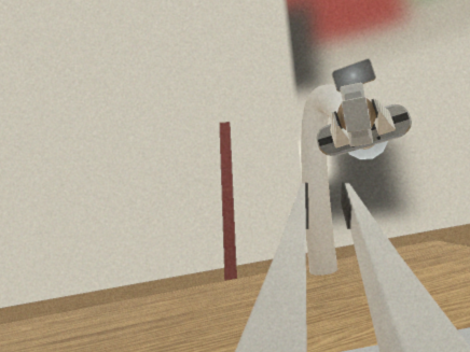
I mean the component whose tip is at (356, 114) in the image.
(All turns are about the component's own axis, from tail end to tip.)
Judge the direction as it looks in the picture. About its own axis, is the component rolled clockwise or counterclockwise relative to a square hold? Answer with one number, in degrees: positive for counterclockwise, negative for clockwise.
-7.9
